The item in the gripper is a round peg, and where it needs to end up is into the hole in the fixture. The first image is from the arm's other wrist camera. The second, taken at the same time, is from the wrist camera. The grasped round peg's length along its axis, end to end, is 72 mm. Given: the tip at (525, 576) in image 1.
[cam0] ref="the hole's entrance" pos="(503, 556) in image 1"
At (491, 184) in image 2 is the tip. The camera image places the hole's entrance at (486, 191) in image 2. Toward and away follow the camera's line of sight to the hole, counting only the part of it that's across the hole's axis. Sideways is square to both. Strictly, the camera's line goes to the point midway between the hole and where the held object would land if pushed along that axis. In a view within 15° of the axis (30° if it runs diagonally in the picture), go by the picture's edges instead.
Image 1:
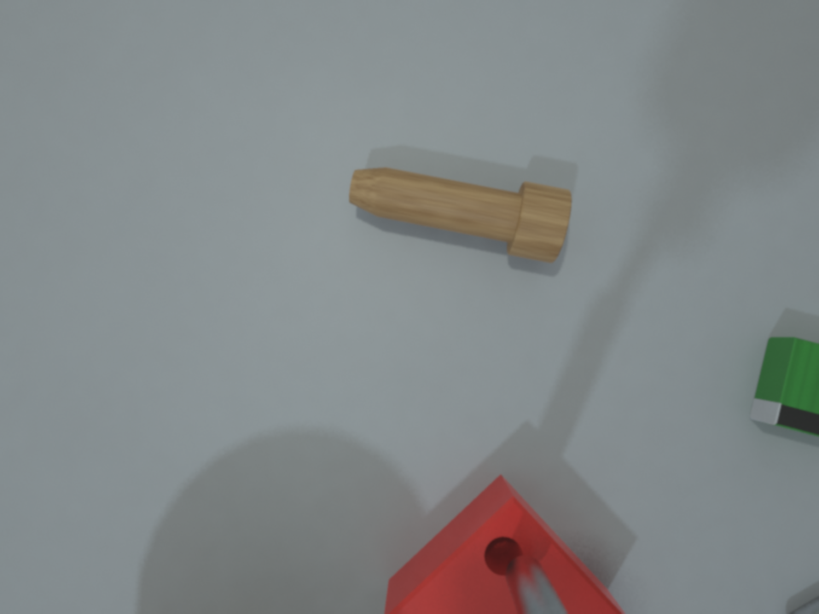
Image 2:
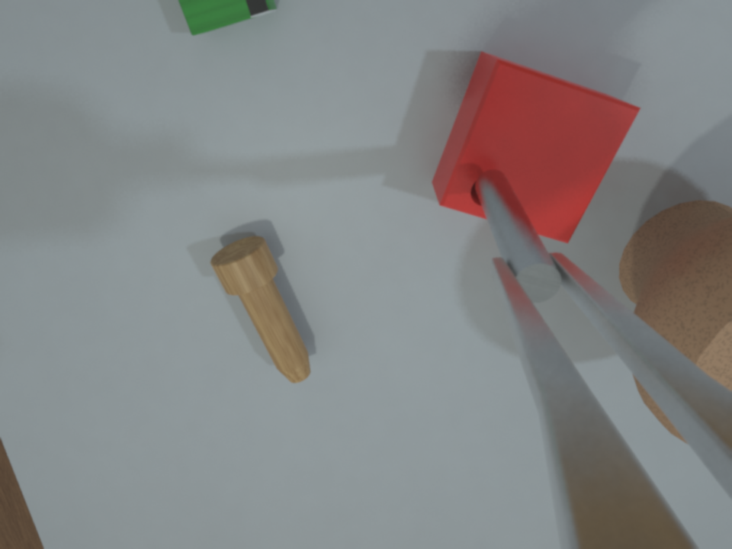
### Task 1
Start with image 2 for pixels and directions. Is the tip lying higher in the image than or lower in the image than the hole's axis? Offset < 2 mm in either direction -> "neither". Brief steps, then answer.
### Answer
Tip at (491, 184), hole at (486, 191)
Gap along the axis ≈ 9.3 mm
Pushed straight in, it lands at (486, 177)
Its miss has a component of 14.3 px toward the top of the picture
Scale that way ≈ 2.43 px/mm
Offset = 14.3 / 2.43 = 5.9 mm
Answer: Higher

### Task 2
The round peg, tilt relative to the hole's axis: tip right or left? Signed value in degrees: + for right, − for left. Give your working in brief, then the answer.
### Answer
Tip at (491, 184)
50 mm back along its center line: (519, 244)
If it were straight, that would be at (526, 238)
The difference has a component of 5.8 px left
At about 3.37 px/mm, that's 5.8 / 3.37 = 1.7 mm
Its tail end leans asin(1.7 / 50) = 2° that way, so its tip points right
Answer: 2

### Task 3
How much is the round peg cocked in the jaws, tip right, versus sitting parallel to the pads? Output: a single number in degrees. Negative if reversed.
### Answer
4

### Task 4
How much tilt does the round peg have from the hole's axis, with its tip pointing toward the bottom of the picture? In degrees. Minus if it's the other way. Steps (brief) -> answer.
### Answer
Tip at (491, 184)
50 mm back along its center line: (519, 244)
If it were straight, that would be at (526, 238)
The difference has a component of 6.7 px toward the bottom of the picture
At about 3.1 px/mm, that's 6.7 / 3.1 = 2.2 mm
Its tail end leans asin(2.2 / 50) = 3° that way, so its tip points toward the top of the picture
Answer: -3
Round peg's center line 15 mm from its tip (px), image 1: (533, 594)
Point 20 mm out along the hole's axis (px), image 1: (513, 582)
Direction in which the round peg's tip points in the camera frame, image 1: [0.04, 0.10, 0.99]
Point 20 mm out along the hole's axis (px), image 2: (496, 209)
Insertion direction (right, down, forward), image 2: [0.01, -0.47, 0.88]
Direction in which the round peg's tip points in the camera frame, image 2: [0.04, -0.51, 0.86]
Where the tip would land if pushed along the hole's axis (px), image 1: (520, 564)

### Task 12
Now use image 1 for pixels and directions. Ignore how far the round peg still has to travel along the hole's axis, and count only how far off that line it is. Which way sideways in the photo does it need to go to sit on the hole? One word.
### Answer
left
